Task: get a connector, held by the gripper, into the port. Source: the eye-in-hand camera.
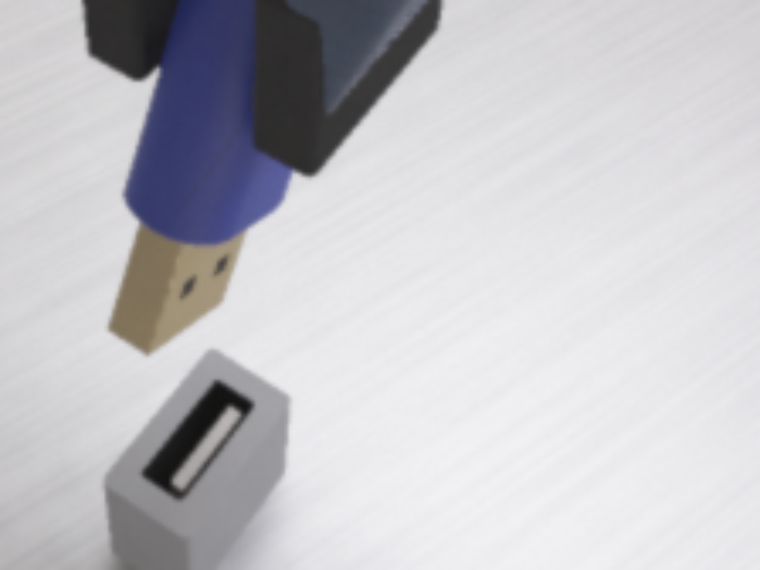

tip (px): [166, 317]
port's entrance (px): [199, 438]
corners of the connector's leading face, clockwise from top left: [104, 331], [183, 279], [223, 304], [147, 358]
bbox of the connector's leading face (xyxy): [104, 279, 223, 358]
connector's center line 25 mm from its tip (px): [247, 63]
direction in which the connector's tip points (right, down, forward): [-0.30, 0.89, 0.36]
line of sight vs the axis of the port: 27.5°
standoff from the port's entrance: 22.2 mm
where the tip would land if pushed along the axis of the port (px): [171, 441]
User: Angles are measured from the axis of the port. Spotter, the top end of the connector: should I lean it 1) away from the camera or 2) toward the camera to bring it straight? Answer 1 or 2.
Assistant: 2
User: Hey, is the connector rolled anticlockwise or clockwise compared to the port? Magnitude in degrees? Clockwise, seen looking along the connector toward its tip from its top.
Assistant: 0.0°
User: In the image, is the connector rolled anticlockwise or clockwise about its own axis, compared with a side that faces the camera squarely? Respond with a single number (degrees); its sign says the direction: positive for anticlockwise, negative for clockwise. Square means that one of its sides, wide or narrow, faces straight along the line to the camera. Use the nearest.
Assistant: -24.2
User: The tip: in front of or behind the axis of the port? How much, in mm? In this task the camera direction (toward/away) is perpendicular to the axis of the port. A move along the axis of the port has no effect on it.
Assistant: in front, 0.2 mm
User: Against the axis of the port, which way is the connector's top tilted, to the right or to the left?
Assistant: right
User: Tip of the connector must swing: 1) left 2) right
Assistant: 2
